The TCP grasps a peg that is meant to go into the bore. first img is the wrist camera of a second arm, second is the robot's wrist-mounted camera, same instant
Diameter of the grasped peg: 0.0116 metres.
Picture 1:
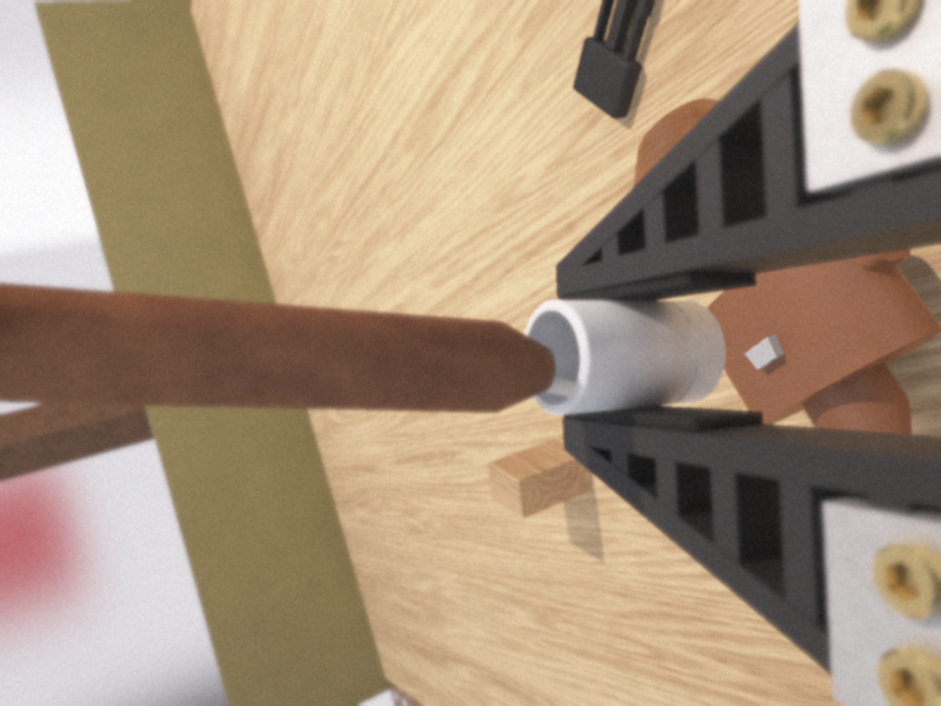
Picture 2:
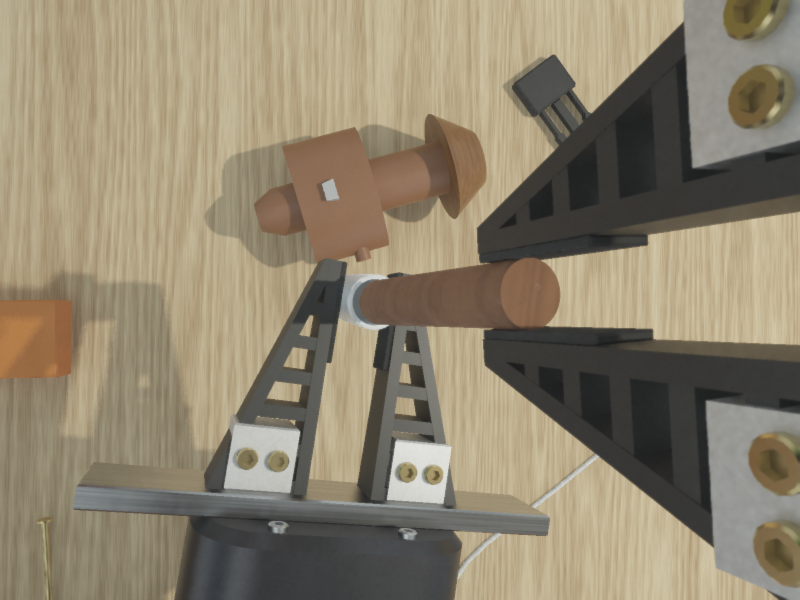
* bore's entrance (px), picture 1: (551, 357)
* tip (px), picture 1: (544, 369)
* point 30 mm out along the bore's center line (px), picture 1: (327, 367)
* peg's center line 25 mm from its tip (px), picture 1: (354, 359)
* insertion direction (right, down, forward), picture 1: [0.88, -0.03, 0.47]
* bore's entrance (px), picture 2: (375, 302)
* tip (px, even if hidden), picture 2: (371, 302)
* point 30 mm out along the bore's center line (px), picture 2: (411, 308)
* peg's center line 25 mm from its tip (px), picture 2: (410, 300)
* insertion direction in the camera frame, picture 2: [-0.31, -0.04, 0.95]
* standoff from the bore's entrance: 1 mm
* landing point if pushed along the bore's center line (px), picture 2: (369, 302)
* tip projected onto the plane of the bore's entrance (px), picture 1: (553, 368)
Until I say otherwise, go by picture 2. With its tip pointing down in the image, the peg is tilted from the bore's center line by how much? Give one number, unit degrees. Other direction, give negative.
5
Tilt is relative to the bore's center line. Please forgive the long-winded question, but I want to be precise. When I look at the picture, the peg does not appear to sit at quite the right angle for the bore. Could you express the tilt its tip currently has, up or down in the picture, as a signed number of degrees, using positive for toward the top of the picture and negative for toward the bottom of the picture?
-5°
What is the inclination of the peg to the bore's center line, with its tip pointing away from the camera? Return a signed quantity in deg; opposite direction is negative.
-5
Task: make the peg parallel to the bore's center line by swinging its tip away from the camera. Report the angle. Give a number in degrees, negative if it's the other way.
5
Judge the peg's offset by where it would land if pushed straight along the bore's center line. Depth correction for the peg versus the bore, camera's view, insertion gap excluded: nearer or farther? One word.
farther
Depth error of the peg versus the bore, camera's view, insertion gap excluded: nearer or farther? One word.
nearer
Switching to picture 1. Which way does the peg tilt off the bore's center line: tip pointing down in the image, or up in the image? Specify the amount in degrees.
5° down
